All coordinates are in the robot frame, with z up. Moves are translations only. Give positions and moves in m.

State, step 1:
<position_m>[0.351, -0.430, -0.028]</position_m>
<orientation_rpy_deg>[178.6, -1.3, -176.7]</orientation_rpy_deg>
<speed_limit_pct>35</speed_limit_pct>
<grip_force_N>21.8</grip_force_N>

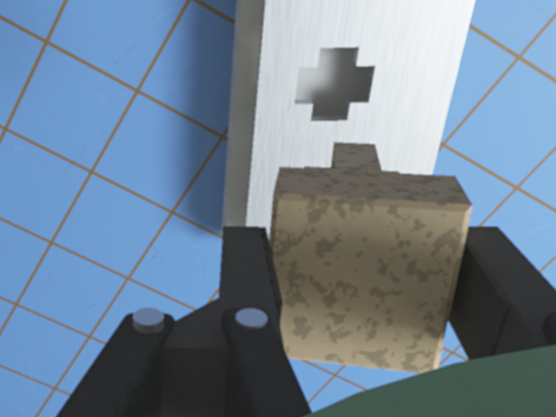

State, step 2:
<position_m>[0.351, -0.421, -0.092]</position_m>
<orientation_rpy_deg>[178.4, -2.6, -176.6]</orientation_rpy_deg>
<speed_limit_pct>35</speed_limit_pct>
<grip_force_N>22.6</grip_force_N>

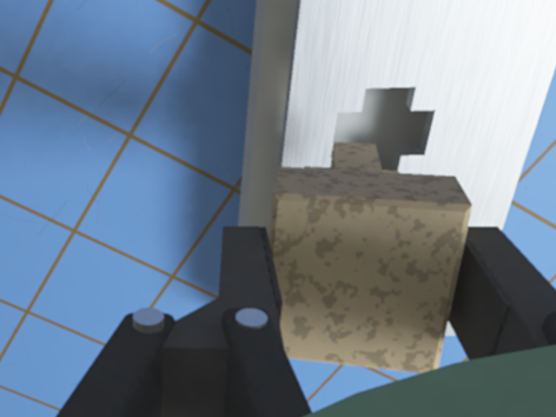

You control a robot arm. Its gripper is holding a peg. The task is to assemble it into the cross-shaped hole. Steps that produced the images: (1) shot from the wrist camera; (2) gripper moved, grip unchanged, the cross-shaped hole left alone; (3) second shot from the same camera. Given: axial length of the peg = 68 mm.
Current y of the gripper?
-0.421
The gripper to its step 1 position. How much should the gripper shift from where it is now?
[0.000, -0.009, 0.064]
